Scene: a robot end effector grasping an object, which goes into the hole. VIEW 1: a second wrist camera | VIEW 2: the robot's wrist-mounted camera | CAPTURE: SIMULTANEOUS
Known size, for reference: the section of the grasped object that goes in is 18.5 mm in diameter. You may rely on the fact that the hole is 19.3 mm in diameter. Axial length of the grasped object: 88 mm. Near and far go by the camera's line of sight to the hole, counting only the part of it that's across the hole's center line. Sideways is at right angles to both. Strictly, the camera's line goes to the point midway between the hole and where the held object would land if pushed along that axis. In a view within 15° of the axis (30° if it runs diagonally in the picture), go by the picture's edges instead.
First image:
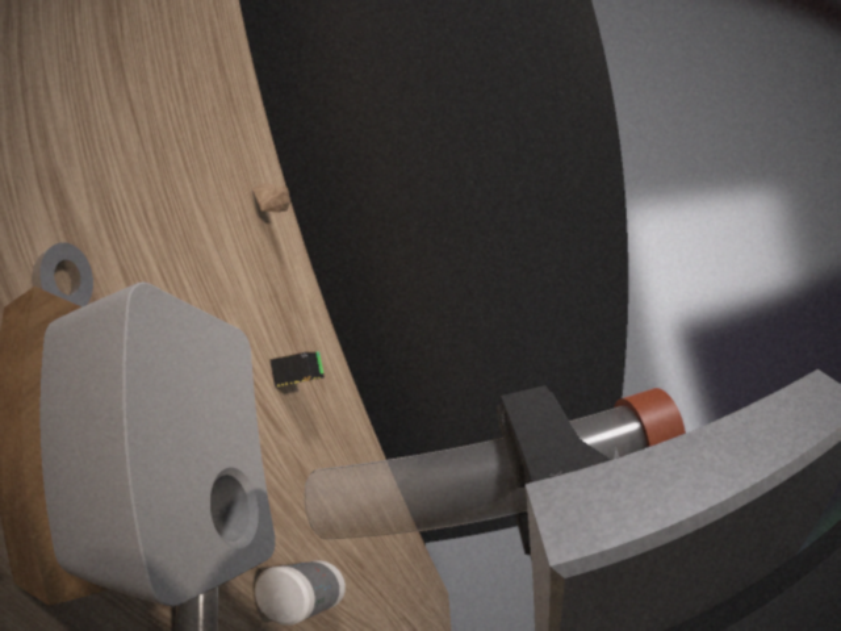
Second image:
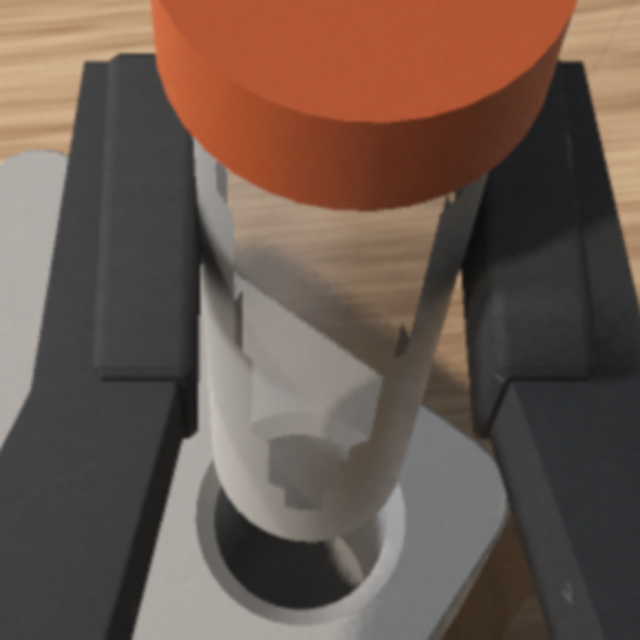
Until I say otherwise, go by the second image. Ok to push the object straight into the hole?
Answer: Yes. It's lined up and straight, so push it straight in.
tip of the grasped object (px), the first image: (318, 504)
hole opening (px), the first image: (236, 508)
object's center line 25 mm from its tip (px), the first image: (415, 493)
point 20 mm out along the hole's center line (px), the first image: (298, 505)
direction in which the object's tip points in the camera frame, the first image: [-0.97, 0.21, 0.07]
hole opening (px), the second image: (300, 515)
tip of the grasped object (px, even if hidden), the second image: (307, 446)
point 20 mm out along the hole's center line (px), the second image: (306, 463)
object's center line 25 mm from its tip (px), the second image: (317, 358)
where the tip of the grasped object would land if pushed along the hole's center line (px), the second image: (300, 515)
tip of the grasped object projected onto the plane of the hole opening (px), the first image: (236, 508)
